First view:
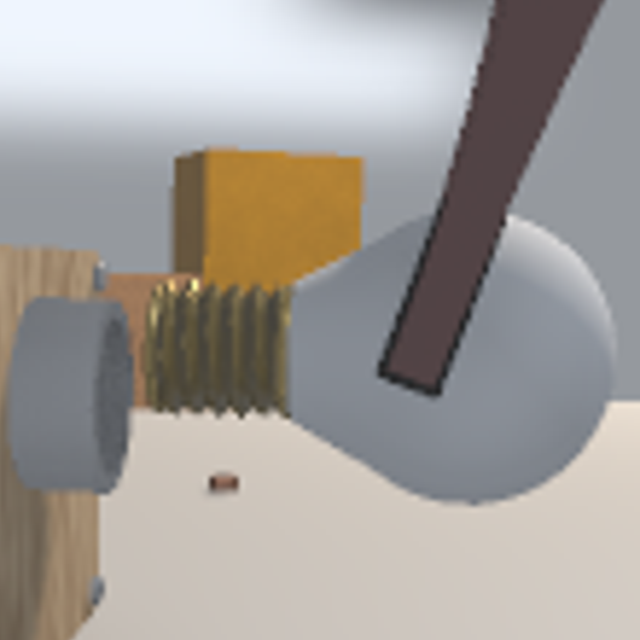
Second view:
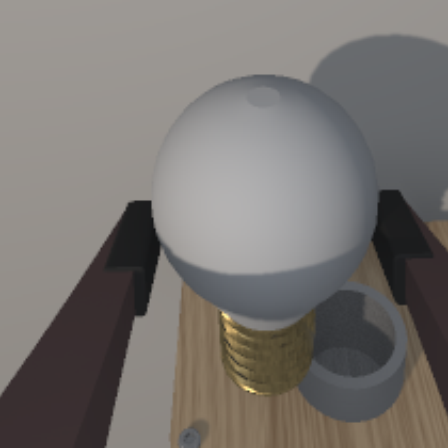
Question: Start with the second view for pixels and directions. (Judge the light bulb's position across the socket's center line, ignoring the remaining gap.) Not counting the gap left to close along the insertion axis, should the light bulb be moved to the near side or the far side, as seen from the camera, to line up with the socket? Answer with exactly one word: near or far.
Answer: far
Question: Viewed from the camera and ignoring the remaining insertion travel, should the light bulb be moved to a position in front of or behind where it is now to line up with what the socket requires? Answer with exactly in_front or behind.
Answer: behind
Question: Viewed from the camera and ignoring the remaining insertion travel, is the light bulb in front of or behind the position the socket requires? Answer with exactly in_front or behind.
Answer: in_front
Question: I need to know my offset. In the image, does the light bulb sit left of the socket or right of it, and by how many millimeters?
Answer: Left of it, 22.7 mm
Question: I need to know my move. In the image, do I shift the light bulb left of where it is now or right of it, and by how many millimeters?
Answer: Right of it, 22.7 mm
